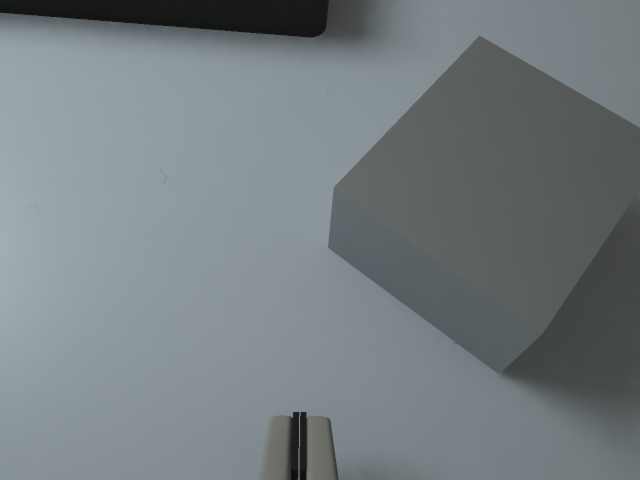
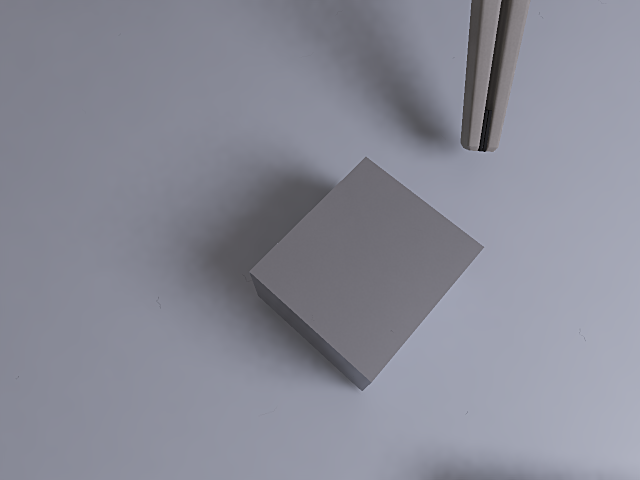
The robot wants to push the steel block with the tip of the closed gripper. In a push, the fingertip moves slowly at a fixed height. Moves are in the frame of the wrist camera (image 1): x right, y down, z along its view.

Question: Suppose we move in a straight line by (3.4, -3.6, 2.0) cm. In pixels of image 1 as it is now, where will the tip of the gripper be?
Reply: (446, 253)

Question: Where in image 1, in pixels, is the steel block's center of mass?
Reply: (488, 199)

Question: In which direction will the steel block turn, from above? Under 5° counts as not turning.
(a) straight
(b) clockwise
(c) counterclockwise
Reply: a
